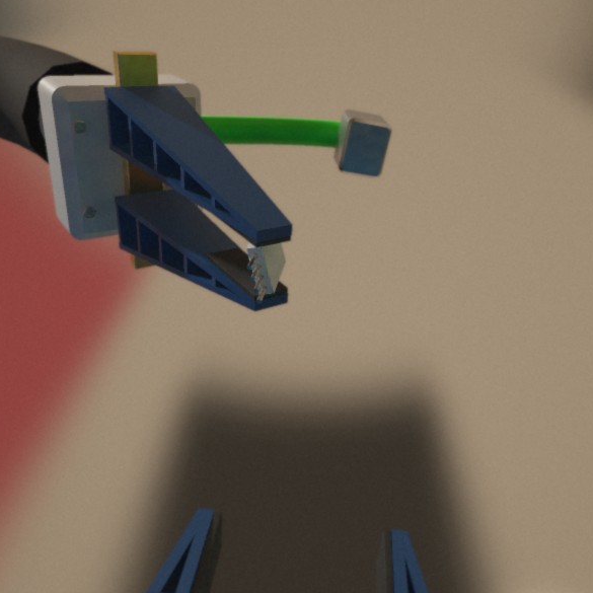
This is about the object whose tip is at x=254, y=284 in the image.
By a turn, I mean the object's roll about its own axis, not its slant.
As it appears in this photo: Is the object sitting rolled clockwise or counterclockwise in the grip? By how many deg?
Counterclockwise, 16°
